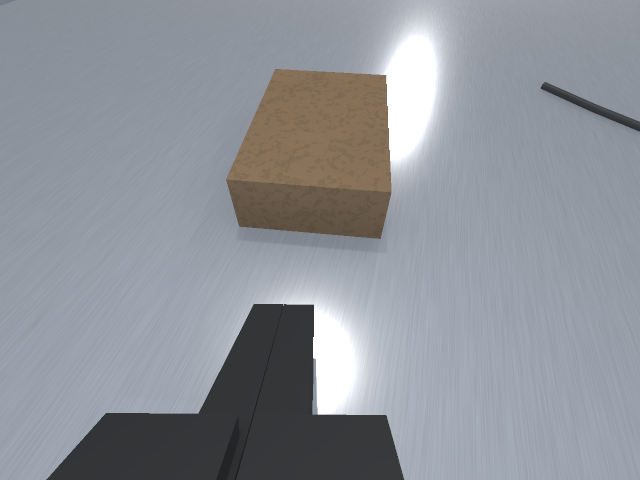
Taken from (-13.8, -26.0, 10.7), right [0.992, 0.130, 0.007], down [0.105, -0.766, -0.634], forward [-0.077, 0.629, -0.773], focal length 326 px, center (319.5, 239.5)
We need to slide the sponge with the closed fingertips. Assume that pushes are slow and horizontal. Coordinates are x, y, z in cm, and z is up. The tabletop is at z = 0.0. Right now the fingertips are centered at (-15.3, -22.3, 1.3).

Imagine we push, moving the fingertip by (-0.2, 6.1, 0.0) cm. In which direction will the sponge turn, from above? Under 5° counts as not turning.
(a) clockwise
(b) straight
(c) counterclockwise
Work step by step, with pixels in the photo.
The push goes from (284, 339) to (309, 197).
In the photo, it goes mostly up.
The center of mass is at (320, 142).
The push's line passes through the center of mass.
Pushing up, through the center of mass, slides it with almost no turn.
Answer: b
